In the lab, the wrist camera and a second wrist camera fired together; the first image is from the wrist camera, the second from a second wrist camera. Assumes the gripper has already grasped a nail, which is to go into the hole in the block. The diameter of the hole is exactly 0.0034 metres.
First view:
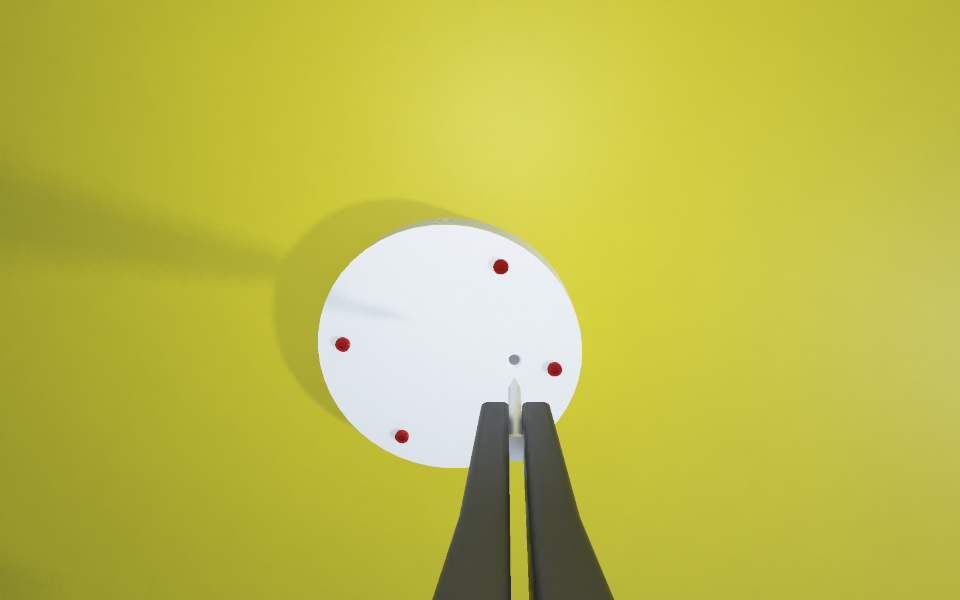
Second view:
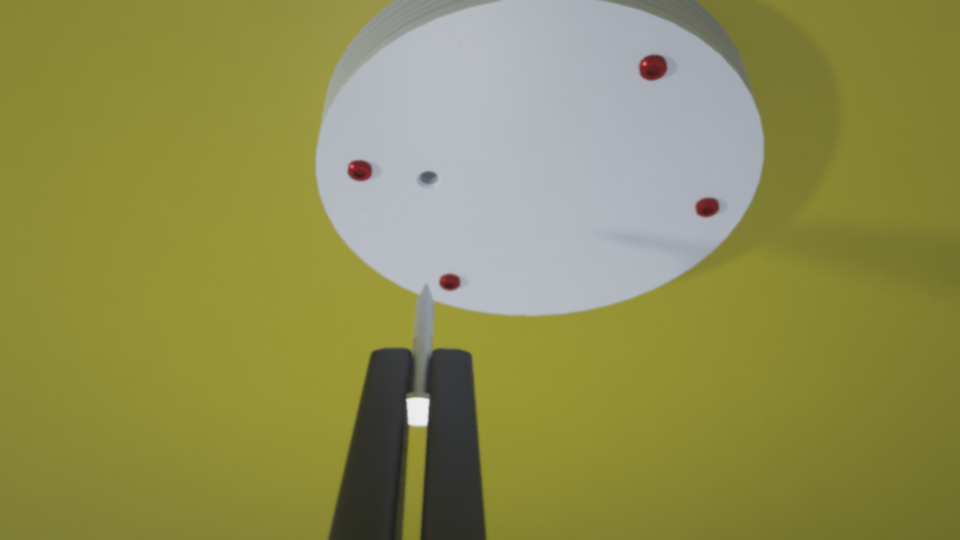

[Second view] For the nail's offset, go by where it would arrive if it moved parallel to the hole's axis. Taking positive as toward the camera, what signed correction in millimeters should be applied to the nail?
+4.3 mm
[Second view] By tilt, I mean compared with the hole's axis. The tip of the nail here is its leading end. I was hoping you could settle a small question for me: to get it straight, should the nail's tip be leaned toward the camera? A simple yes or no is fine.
Yes
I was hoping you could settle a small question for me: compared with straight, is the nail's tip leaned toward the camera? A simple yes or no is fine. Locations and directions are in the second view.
No
